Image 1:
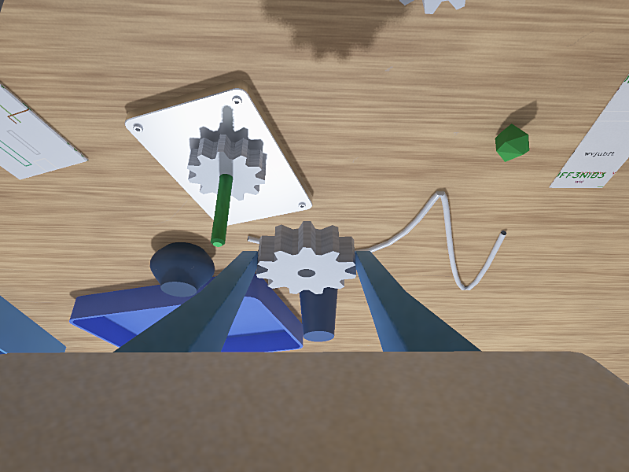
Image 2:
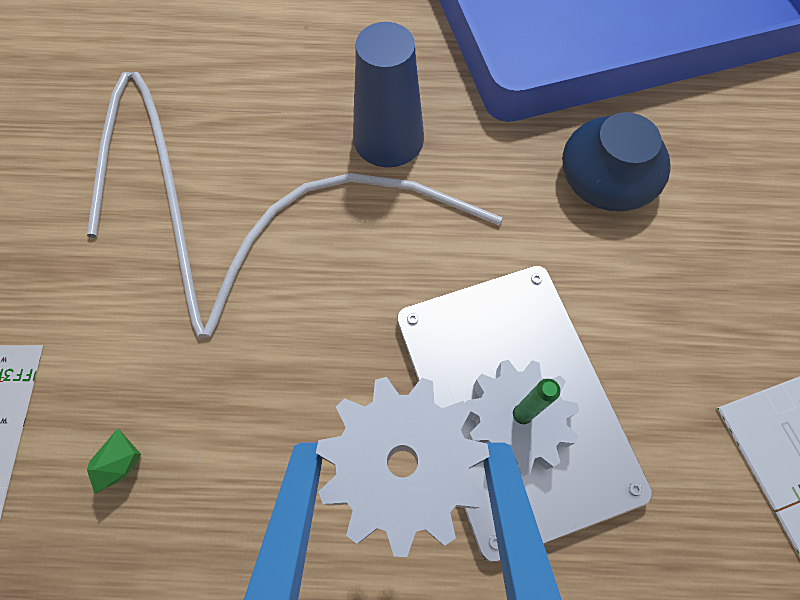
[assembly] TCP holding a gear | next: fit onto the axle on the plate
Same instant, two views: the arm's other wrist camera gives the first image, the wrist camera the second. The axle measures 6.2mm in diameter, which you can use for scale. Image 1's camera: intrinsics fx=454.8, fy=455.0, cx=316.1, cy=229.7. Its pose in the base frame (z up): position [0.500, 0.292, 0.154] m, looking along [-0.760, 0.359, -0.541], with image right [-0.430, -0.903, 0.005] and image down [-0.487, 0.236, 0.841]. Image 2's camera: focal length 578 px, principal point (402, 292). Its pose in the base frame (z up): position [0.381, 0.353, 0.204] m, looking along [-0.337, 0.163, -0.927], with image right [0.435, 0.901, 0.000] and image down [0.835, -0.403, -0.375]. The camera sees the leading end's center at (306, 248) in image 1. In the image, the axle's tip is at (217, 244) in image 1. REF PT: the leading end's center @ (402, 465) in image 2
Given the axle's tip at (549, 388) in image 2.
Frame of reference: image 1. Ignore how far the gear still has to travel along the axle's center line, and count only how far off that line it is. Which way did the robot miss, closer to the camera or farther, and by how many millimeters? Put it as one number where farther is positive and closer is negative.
-25.9 mm

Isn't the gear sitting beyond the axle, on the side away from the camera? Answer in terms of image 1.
No

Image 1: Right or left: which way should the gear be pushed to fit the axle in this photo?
It should be pushed to the left.

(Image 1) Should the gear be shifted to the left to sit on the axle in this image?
Yes
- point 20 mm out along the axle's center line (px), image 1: (211, 286)
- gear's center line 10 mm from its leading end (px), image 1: (306, 272)
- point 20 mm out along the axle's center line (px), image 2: (570, 369)
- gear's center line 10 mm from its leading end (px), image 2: (402, 461)
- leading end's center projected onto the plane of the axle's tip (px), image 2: (402, 471)
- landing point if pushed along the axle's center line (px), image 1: (306, 217)

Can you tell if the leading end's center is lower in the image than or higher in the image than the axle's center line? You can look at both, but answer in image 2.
lower

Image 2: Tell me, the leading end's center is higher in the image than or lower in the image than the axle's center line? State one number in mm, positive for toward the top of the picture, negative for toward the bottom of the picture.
-20.8
